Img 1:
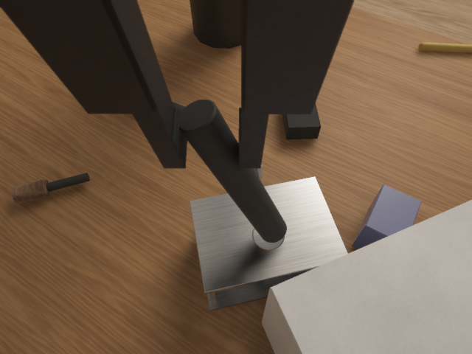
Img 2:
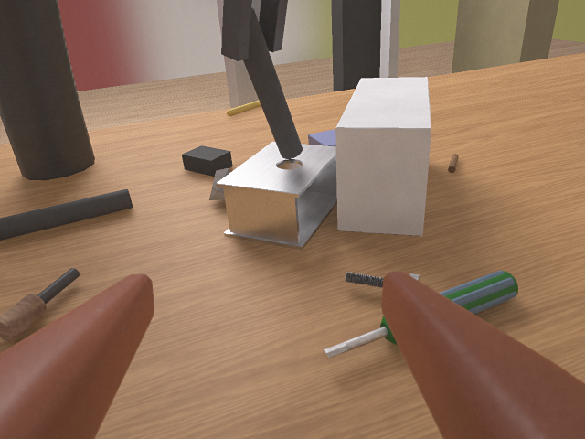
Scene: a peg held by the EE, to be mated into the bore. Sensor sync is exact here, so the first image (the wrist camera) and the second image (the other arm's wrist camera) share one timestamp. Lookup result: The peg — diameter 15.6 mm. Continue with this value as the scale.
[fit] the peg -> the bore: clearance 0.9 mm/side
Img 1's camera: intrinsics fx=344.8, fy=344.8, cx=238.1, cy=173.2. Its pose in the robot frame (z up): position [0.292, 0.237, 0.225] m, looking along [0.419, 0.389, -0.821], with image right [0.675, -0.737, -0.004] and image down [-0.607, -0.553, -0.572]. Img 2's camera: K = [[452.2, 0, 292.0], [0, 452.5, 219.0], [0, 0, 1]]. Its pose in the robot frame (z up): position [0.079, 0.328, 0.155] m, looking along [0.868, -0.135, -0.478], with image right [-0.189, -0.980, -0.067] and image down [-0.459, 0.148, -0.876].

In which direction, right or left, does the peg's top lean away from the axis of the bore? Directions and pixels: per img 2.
left

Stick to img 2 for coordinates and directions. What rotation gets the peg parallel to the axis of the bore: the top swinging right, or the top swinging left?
right

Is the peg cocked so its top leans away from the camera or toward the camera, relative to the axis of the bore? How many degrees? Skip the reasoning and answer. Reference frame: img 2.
toward, 16 deg

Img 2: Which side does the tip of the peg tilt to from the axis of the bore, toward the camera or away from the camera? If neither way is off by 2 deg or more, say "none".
away

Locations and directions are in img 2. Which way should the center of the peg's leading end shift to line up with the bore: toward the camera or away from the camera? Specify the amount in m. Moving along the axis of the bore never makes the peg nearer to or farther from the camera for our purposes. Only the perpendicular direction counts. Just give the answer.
toward, 0.001 m

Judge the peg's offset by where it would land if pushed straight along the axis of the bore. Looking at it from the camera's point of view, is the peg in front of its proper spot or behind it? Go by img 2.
behind
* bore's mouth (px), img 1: x=268, y=234
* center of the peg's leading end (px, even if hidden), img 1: x=273, y=230
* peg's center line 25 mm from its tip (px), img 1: x=259, y=209
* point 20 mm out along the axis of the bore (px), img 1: x=270, y=218
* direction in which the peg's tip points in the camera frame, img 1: [0.36, 0.55, 0.76]
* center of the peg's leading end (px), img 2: x=291, y=152
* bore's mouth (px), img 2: x=289, y=164
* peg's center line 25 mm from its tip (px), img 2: x=280, y=122
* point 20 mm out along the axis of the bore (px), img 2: x=287, y=136
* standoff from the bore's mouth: 0.008 m
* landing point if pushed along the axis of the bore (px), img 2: x=292, y=163
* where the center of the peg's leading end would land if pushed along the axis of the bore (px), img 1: x=272, y=236

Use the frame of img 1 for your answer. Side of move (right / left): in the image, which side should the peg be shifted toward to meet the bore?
Left

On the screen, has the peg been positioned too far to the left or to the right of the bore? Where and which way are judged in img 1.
It has been positioned too far to the right.
